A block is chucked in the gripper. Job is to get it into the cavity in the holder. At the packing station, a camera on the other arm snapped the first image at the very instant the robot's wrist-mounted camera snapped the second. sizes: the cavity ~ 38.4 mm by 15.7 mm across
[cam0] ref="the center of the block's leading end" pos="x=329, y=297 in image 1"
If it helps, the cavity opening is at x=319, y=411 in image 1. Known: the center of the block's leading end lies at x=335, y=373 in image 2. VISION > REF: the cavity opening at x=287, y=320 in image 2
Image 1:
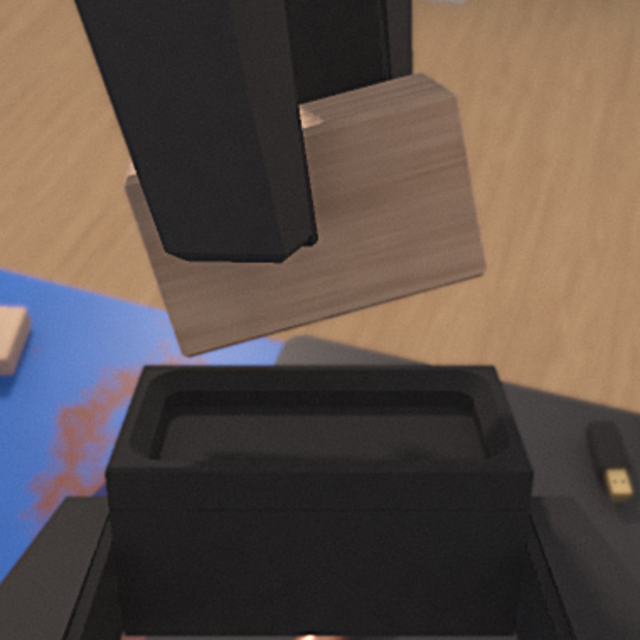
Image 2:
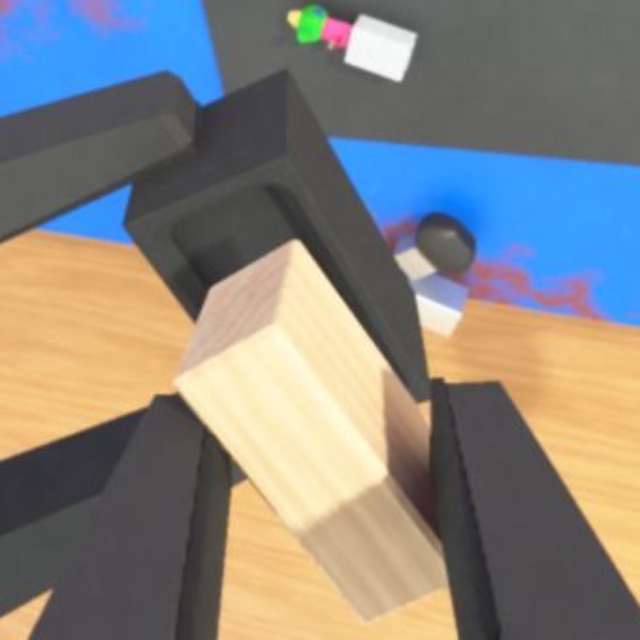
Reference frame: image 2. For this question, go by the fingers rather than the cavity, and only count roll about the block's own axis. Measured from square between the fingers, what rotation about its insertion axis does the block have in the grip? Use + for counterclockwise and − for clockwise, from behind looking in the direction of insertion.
32°
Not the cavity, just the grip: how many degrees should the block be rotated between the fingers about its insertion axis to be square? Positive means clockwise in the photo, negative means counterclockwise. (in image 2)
32°
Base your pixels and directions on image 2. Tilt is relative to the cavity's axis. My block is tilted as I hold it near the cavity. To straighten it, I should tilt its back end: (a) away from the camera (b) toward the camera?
a
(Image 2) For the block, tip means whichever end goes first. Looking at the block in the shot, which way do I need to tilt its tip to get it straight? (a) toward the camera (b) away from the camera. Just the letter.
a
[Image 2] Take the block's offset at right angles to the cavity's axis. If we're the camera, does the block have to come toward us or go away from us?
away from us
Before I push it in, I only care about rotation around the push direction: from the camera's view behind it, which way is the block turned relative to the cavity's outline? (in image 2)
Counterclockwise
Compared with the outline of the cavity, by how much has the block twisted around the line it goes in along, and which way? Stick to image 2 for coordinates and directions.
Anticlockwise, 8°.
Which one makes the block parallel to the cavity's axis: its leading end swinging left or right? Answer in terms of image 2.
Left
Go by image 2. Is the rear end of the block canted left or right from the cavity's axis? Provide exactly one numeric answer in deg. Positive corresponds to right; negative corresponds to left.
-6
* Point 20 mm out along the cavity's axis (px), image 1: x=319, y=253
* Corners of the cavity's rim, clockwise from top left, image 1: x=166, y=377, x=472, y=377, x=494, y=449, x=144, y=449
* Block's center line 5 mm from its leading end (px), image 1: x=319, y=259
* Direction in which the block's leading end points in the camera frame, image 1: [0.23, 0.88, 0.40]
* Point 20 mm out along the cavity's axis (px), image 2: x=286, y=434
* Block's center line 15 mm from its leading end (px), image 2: x=326, y=447
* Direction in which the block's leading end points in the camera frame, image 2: [0.08, -0.35, 0.93]
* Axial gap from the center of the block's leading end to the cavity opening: 12 mm
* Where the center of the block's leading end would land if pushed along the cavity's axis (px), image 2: x=332, y=310
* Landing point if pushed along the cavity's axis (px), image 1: x=328, y=384
